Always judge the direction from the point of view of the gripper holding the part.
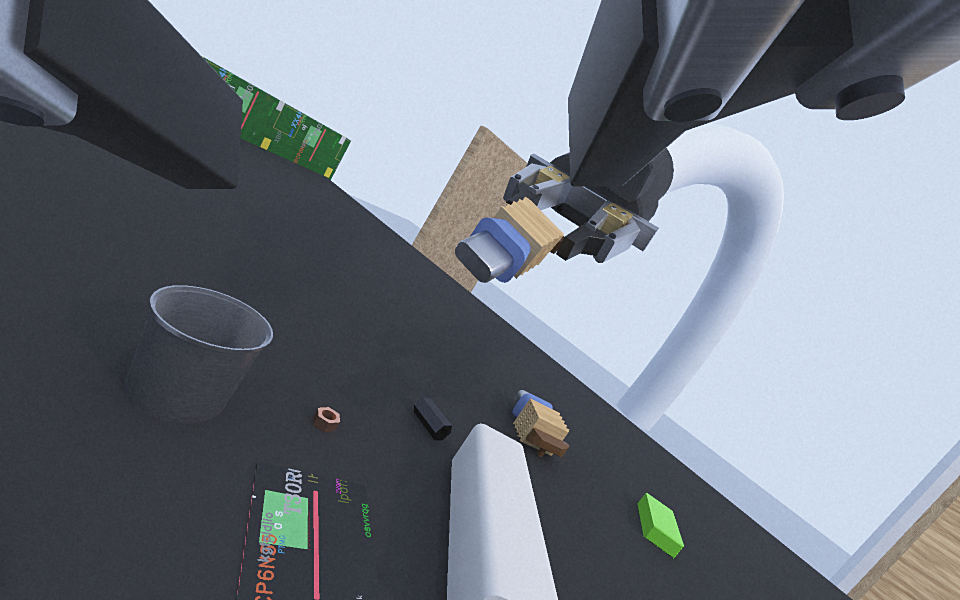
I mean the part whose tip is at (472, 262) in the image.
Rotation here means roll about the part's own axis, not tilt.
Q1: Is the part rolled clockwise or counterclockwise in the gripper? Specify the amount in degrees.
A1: counterclockwise, 12.4 degrees
